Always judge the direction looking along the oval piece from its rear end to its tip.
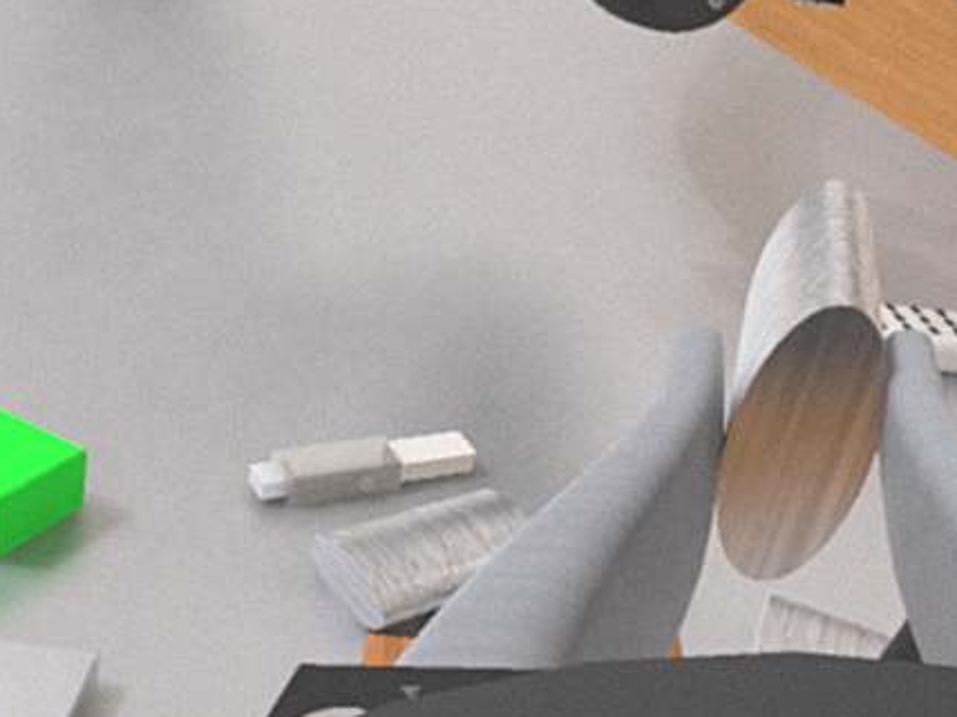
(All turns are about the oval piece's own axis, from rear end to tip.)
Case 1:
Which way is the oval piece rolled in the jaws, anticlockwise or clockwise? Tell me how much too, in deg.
17° clockwise
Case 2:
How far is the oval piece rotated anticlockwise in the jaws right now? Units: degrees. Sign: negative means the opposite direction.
-17
